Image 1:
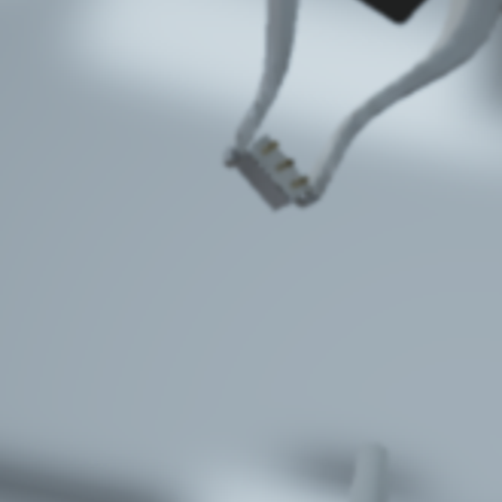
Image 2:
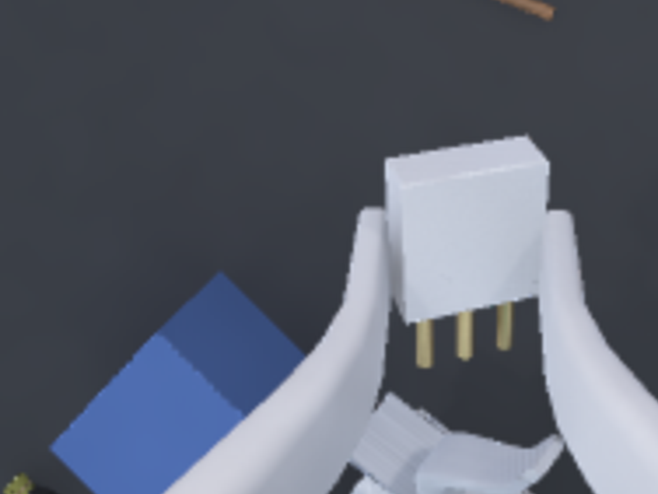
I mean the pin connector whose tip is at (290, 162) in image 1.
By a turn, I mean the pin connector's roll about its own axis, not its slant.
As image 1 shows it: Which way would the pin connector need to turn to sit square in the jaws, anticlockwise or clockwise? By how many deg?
19.9° anticlockwise

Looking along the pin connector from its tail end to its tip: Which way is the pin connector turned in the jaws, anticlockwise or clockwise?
anticlockwise

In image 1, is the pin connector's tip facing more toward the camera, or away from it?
toward

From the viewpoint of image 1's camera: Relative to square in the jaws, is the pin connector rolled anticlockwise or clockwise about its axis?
clockwise

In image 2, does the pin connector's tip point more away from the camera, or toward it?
away
